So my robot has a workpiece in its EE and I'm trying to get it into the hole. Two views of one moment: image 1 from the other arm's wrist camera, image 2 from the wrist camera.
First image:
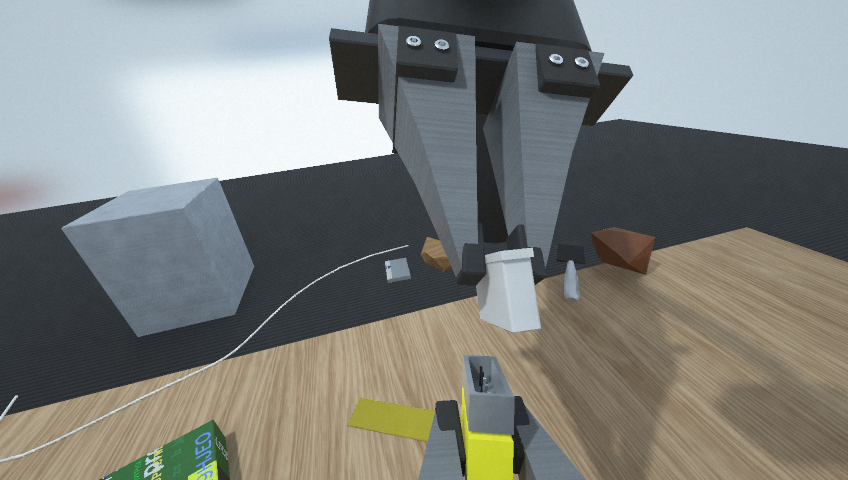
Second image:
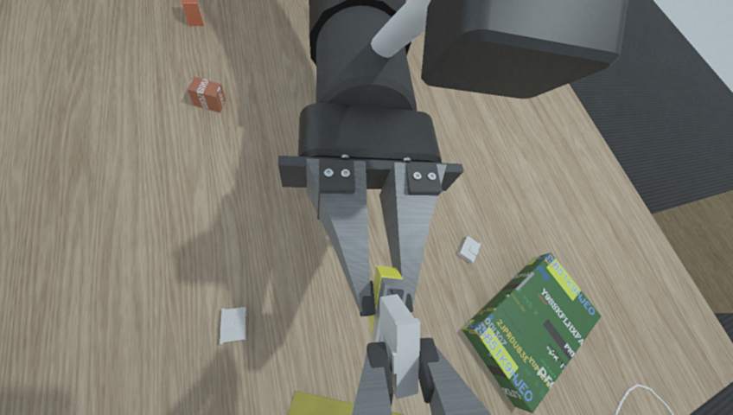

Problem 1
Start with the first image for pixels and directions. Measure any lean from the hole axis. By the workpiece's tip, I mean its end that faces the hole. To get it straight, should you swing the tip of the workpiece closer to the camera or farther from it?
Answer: farther

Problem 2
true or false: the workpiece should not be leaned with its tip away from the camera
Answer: false

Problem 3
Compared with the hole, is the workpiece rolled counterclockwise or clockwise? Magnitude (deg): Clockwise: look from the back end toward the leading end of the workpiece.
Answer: counterclockwise, 11°

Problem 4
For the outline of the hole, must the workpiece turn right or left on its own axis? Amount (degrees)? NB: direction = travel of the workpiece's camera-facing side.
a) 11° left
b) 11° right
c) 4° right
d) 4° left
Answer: a

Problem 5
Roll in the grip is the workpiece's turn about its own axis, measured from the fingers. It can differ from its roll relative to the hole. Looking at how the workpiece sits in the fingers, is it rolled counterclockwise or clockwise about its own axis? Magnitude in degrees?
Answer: 0°

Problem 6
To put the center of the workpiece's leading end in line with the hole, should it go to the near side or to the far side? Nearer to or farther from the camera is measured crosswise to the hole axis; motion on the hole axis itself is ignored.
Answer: far side

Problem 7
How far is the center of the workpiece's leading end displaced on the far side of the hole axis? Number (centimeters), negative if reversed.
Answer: -0.3

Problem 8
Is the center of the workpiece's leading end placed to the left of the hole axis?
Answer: no

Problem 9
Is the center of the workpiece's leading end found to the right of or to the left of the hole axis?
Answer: right

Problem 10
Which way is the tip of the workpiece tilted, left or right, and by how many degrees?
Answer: Right, 9 degrees

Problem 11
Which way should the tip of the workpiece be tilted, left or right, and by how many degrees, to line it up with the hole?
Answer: Left, 9 degrees
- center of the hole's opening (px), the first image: [484, 372]
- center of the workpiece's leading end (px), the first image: [506, 323]
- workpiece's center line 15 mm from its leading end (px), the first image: [498, 263]
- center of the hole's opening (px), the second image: [391, 316]
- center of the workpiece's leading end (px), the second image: [388, 325]
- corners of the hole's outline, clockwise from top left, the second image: [387, 287], [404, 289], [394, 344], [378, 343]
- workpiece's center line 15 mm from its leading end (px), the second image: [404, 355]
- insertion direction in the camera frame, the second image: [-0.12, -0.13, 0.98]
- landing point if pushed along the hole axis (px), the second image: [382, 306]
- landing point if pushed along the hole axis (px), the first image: [505, 379]

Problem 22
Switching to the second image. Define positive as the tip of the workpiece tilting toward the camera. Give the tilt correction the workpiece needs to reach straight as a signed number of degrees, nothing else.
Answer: -7
